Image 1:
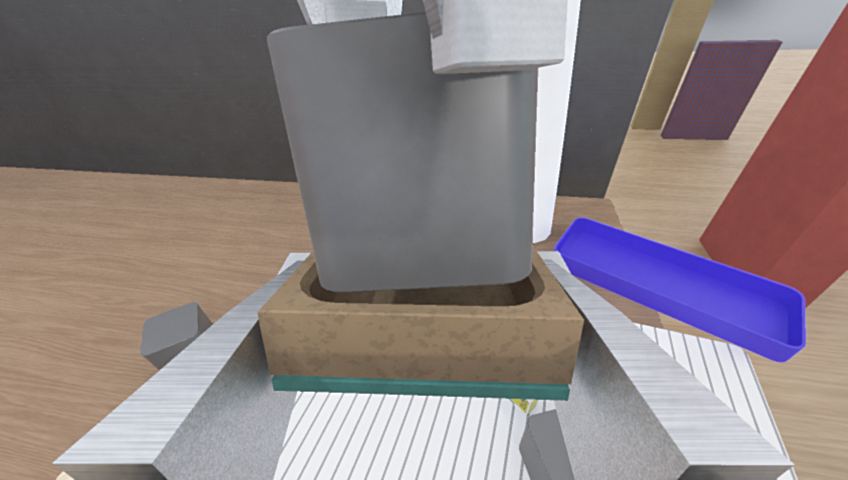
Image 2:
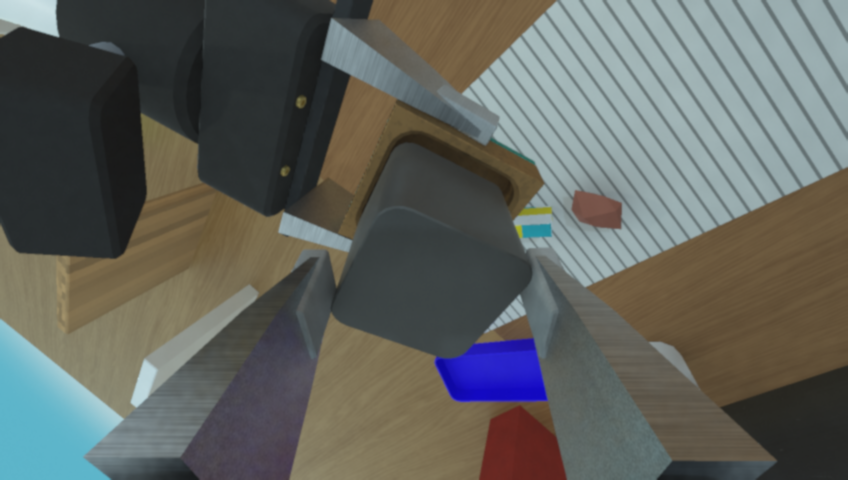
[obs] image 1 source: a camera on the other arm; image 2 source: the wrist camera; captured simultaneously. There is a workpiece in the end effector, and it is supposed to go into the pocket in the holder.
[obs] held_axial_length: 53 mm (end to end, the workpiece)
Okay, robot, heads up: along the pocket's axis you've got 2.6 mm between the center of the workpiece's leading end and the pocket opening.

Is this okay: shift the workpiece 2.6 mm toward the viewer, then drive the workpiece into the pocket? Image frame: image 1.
No. That move goes the wrong way. Tilt the workpiece's rear end 5° to the right, pivoting on its leading end. Shift the workpiece 2.6 mm away from the viewer. Then push it straight in.
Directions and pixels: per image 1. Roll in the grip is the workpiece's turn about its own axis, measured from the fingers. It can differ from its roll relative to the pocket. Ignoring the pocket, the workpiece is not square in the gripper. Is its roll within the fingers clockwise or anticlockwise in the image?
Clockwise
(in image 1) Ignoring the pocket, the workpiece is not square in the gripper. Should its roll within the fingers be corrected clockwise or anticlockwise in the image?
Anticlockwise
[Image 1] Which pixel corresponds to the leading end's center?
(426, 246)
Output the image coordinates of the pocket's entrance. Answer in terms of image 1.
(424, 250)
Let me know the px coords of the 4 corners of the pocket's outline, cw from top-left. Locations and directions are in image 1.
(353, 220), (503, 222), (547, 302), (294, 297)
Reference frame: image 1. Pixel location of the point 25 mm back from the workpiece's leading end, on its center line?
(419, 161)
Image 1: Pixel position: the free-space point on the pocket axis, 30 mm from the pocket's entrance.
(424, 150)
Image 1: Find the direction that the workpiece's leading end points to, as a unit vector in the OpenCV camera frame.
[0.08, 0.93, 0.36]
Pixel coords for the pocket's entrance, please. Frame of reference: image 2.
(434, 210)
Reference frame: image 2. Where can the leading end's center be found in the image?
(427, 213)
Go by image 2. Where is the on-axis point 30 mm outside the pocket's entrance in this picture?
(431, 253)
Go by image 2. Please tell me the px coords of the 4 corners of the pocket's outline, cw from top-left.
(403, 125), (525, 188), (456, 273), (353, 230)
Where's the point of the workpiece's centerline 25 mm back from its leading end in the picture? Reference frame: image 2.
(427, 245)
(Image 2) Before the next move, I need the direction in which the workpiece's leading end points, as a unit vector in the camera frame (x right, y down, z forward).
[0.01, -0.56, 0.83]
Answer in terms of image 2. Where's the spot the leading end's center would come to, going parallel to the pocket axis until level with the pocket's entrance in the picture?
(428, 209)
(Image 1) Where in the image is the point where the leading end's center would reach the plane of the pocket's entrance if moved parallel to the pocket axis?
(426, 254)
